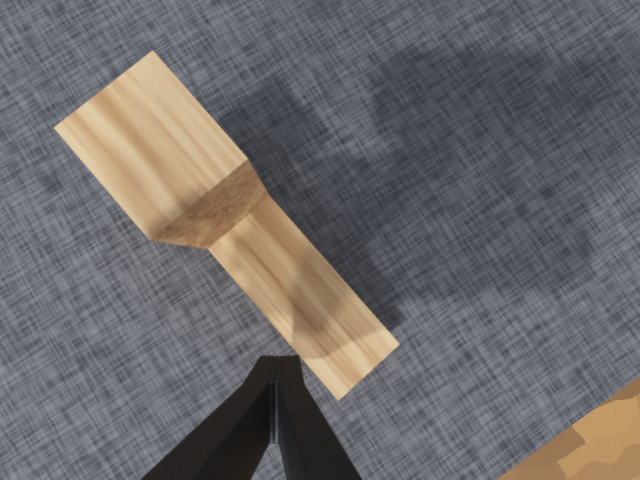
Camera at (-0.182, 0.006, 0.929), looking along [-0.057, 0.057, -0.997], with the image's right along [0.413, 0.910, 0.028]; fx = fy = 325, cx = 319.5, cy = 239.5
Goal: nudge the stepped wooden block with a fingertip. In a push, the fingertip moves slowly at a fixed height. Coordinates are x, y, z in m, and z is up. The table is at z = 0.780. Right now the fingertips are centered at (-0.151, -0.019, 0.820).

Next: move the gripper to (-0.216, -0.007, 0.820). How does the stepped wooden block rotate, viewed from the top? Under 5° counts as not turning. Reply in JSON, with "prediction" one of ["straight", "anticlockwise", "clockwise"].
{"prediction": "straight"}

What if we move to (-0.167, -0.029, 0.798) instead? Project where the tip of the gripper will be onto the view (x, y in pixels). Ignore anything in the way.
(245, 336)

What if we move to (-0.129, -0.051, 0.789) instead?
(236, 440)

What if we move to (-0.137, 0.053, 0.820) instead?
(492, 330)
